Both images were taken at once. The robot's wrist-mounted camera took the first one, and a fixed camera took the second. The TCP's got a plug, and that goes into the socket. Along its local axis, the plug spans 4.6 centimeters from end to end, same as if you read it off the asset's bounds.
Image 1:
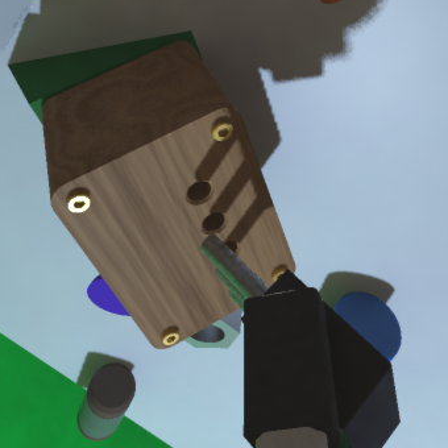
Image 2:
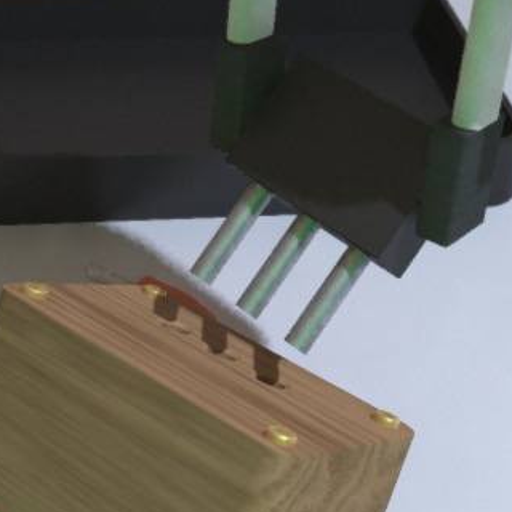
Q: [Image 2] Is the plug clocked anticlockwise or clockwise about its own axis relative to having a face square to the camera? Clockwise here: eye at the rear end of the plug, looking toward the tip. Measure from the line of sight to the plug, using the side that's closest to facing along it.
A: clockwise

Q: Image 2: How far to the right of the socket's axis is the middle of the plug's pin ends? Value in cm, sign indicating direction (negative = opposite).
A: 0.18

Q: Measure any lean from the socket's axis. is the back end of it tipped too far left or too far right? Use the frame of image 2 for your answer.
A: right

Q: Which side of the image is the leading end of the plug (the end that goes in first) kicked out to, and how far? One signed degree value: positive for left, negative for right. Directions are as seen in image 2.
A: 15°

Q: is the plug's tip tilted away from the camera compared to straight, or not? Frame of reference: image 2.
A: no

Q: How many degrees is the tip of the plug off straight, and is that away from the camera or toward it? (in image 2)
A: 11°, toward the camera

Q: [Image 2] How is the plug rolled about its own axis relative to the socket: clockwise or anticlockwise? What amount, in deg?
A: anticlockwise, 3 deg

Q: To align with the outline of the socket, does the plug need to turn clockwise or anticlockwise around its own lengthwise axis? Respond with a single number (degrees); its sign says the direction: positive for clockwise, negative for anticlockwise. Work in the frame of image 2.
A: 3

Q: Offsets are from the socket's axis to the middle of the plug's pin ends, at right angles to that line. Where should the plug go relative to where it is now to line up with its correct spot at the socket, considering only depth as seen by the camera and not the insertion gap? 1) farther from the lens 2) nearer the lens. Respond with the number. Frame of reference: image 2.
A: 1
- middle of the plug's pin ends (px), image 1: (222, 267)
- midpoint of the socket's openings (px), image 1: (214, 223)
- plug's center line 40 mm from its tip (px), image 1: (352, 401)
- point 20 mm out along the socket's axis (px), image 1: (243, 286)
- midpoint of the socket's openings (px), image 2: (221, 352)
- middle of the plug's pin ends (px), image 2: (246, 311)
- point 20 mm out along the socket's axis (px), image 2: (256, 252)
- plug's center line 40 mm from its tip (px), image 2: (370, 132)
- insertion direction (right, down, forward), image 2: [-0.33, 0.94, 0.12]
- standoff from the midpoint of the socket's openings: 0.98 cm
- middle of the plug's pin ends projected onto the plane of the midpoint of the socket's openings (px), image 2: (228, 361)
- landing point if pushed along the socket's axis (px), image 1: (209, 237)
